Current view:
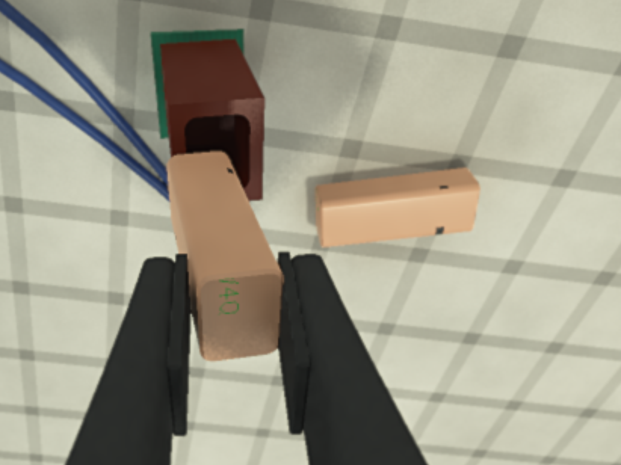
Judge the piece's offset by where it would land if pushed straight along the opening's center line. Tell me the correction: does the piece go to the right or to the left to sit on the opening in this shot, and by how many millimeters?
To the right, 7 millimeters
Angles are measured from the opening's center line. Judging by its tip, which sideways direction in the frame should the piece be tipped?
Right
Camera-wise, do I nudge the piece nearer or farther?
nearer
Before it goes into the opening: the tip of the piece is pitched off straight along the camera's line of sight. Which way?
Away from the lens
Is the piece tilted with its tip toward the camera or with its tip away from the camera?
It's tilted 2° with its tip away from the camera.
